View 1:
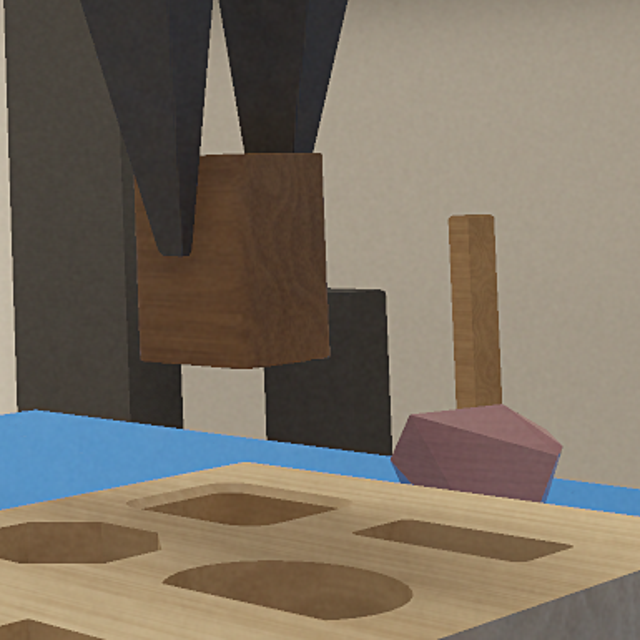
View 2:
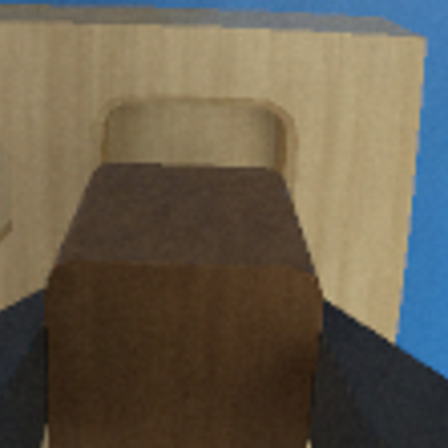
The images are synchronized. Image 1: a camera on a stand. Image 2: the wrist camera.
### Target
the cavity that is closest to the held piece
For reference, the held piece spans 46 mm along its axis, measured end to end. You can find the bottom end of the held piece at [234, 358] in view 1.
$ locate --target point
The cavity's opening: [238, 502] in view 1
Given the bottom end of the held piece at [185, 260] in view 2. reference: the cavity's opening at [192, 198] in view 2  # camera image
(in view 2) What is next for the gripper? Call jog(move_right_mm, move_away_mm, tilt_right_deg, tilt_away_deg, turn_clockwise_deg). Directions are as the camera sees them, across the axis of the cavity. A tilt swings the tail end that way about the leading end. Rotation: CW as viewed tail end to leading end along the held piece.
jog(0.9, -1.1, 0, 0, 0)
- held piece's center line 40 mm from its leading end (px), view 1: [227, 182]
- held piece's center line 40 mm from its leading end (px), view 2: [180, 368]
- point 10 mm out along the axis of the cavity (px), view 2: [192, 213]
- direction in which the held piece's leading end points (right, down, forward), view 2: [0.07, -0.29, 0.95]
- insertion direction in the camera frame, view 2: [0.07, -0.29, 0.96]
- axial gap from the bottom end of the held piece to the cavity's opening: 32.8 mm
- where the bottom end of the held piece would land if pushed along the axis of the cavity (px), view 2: [187, 203]
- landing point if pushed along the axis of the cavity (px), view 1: [239, 504]
